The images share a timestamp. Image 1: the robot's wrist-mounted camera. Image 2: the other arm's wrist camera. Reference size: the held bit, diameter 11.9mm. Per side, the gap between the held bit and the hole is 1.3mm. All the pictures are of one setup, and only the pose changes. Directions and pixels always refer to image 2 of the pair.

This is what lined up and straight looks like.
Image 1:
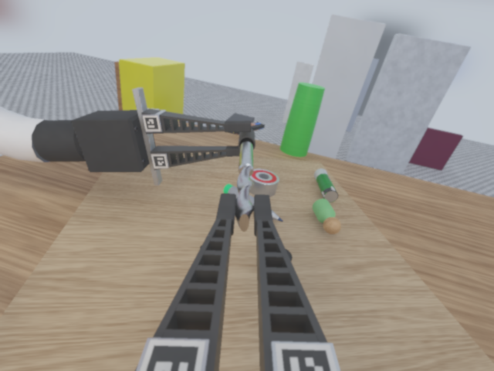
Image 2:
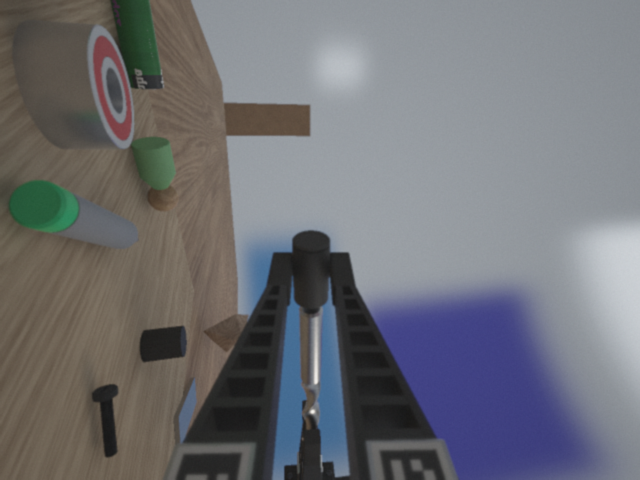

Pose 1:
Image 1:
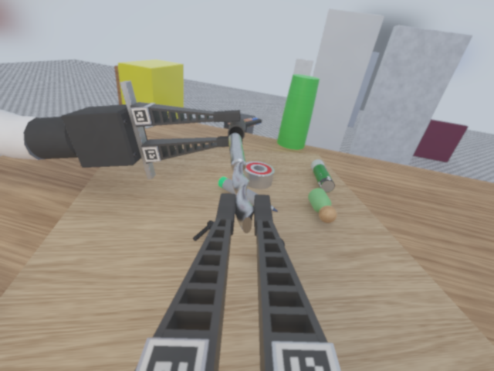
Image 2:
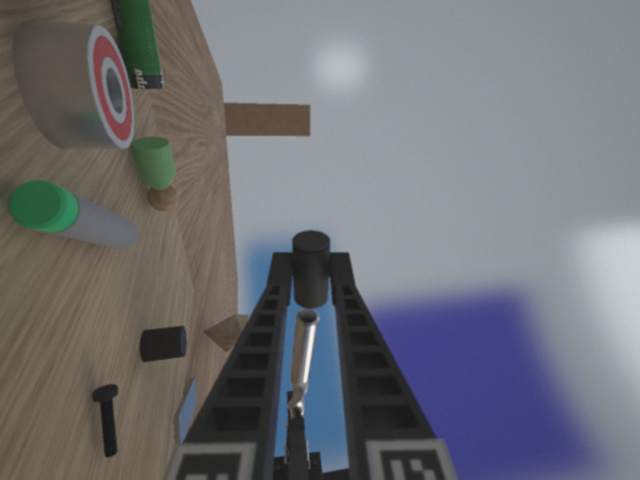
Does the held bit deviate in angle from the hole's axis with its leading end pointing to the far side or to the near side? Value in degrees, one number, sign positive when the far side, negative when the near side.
-6
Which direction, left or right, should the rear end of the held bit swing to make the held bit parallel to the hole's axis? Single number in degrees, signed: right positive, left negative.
+5
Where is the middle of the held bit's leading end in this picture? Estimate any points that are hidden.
[308, 315]
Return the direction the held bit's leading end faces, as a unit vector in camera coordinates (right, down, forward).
[0.11, -0.80, -0.59]

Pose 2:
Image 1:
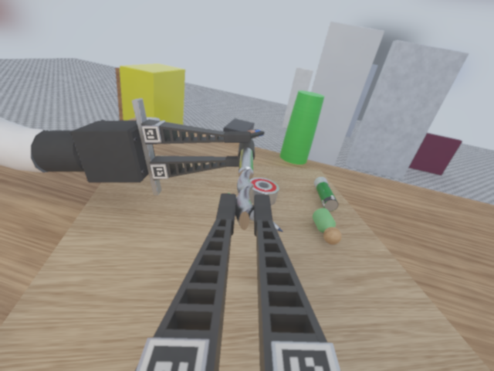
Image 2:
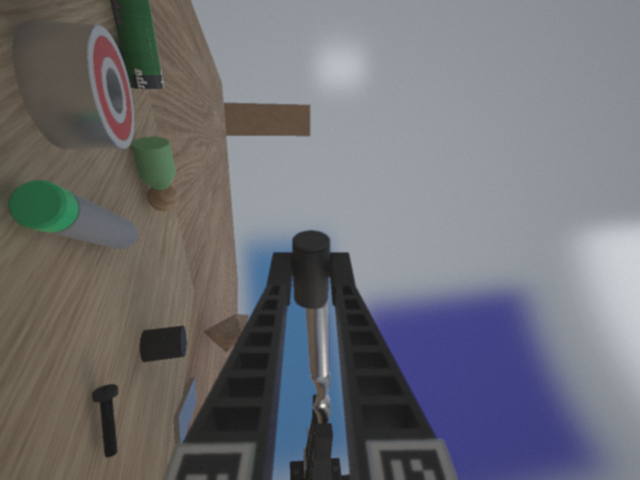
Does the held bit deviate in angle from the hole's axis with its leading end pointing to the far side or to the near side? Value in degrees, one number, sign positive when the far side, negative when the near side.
0
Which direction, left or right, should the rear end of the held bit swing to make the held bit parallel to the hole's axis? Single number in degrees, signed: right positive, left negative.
-3
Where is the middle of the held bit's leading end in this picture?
[316, 298]
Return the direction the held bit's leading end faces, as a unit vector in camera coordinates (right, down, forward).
[-0.03, -0.86, -0.52]
